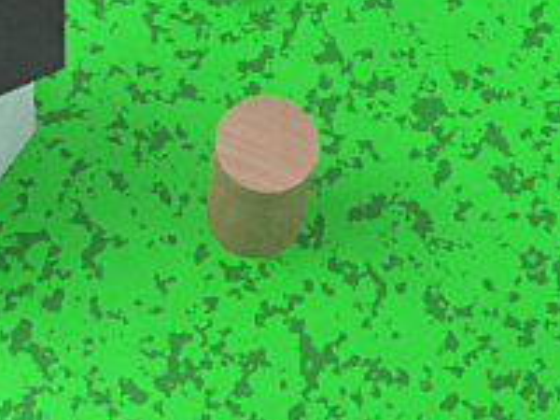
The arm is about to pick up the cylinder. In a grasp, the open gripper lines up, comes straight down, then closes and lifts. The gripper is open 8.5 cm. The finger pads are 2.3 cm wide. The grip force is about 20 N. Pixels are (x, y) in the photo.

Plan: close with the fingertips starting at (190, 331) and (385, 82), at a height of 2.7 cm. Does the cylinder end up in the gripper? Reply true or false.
true
